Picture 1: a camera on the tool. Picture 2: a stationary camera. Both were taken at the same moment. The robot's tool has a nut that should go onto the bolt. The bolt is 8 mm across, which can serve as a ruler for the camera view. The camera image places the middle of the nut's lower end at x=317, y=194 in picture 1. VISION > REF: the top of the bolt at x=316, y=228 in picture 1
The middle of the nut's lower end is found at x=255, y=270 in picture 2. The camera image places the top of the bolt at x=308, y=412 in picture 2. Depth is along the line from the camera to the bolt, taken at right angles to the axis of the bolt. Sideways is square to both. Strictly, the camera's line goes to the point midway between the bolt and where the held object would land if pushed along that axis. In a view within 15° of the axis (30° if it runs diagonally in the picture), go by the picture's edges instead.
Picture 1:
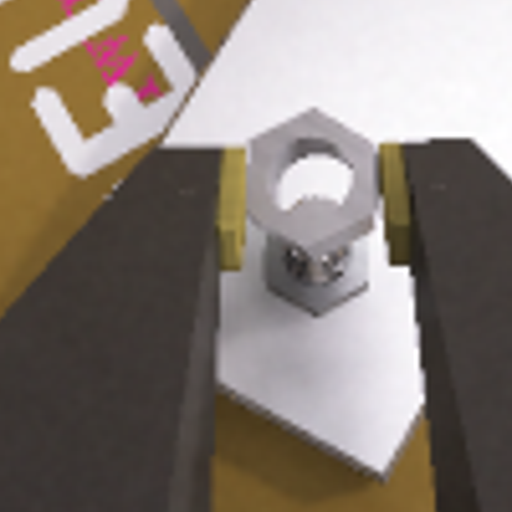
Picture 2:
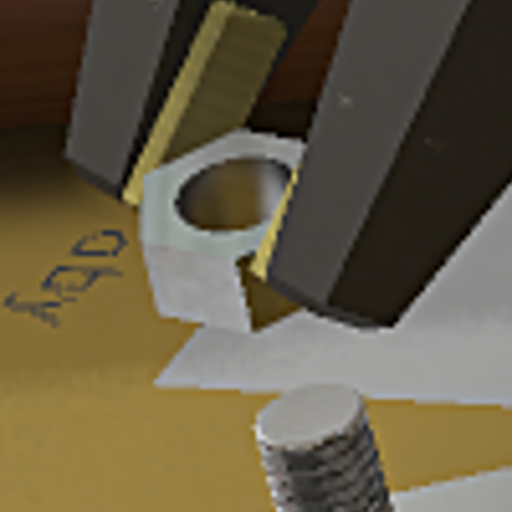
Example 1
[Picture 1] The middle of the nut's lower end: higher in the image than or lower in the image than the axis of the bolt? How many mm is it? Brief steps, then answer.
Bottom at x=317, y=194, bolt at x=316, y=228
Gap along the axis ≈ 12.5 mm
Pushed straight on, it lands at x=318, y=219
Its miss has a component of 9.1 px up in the image
Scale that way ≈ 8.62 px/mm
Offset = 9.1 / 8.62 = 1.1 mm
Answer: higher, 1.1 mm
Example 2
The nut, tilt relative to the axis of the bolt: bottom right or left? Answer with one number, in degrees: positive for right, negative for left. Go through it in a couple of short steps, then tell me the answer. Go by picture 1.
Bottom at x=317, y=194
10 mm back along its center line: x=305, y=168
If it were straight, that would be at x=317, y=170
The difference has a component of 12.1 px left
At about 10.24 px/mm, that's 12.1 / 10.24 = 1.2 mm
Its top leans asin(1.2 / 10) = 7° that way, so its bottom points right
Answer: 7
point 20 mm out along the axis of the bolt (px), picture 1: x=315, y=187
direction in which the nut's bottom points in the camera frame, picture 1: [0.10, 0.42, 0.90]
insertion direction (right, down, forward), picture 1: [-0.02, 0.39, 0.92]
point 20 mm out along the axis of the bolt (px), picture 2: x=245, y=174
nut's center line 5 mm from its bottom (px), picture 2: x=241, y=214
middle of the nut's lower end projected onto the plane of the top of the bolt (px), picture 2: x=294, y=418
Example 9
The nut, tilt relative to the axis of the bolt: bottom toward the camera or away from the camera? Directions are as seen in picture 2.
away
